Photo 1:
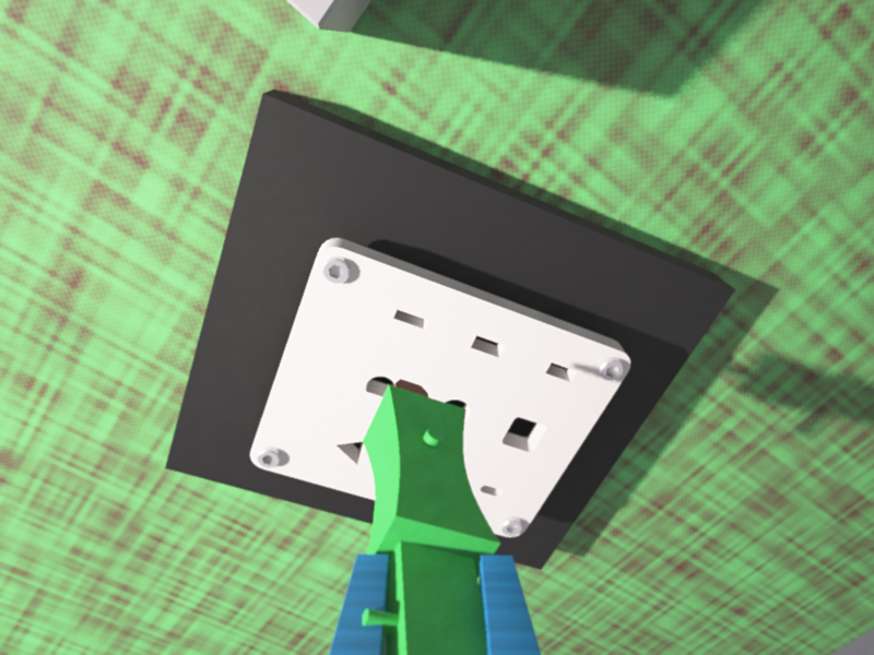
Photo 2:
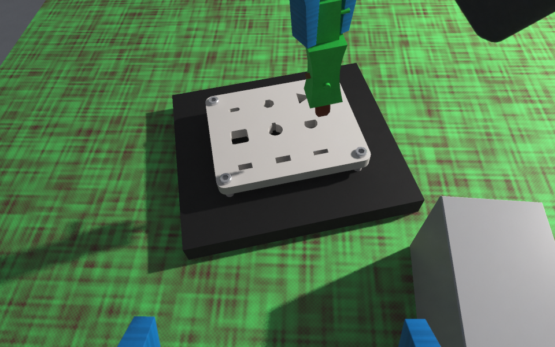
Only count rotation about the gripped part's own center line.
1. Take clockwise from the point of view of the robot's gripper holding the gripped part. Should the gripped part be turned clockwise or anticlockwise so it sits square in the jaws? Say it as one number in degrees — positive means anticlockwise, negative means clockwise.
23
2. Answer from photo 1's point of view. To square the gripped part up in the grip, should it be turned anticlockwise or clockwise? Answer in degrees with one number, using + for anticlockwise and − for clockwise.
23
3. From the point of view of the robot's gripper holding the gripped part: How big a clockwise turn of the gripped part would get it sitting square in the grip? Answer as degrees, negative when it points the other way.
-23
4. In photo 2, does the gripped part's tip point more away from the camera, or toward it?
away
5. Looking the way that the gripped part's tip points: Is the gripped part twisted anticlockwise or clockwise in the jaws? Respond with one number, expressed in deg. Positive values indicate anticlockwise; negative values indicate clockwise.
-23
